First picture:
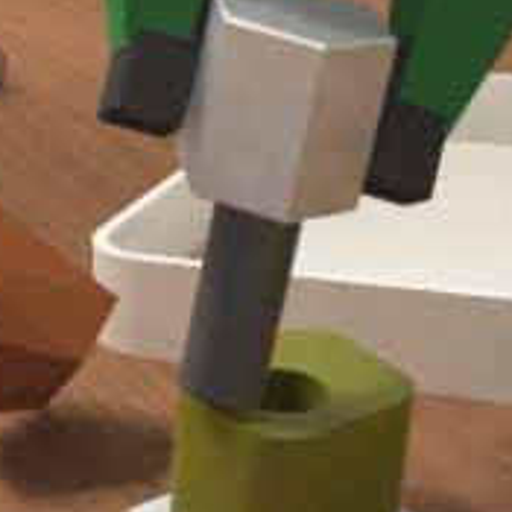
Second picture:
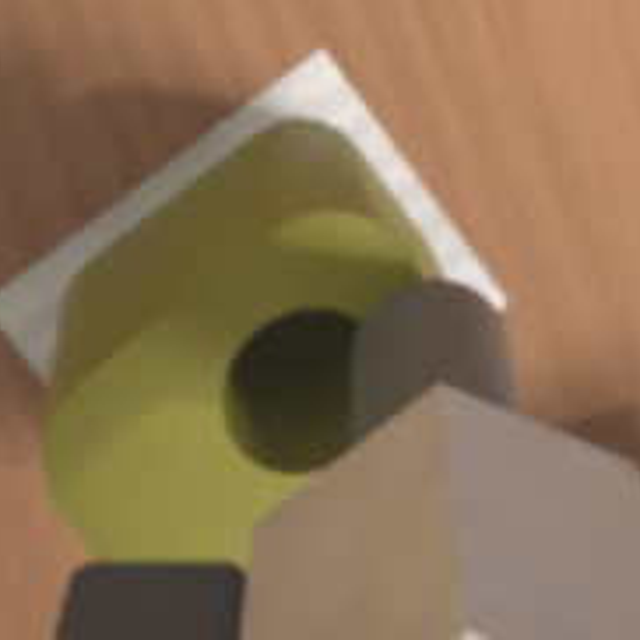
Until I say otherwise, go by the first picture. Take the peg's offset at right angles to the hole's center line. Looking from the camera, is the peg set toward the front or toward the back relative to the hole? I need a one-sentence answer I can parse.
It is set toward the front.

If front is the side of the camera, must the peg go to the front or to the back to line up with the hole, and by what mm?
To the back, 3.5 mm.

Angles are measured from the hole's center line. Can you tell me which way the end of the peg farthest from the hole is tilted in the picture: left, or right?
Right

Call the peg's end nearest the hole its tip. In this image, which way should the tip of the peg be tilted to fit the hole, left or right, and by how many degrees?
Right, 7 degrees

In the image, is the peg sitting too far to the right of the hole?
No

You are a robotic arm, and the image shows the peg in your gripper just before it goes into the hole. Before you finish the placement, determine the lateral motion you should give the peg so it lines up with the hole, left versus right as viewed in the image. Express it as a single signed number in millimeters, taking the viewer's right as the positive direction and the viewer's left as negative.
+8.4 mm

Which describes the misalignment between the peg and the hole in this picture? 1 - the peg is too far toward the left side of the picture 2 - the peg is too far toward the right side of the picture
1
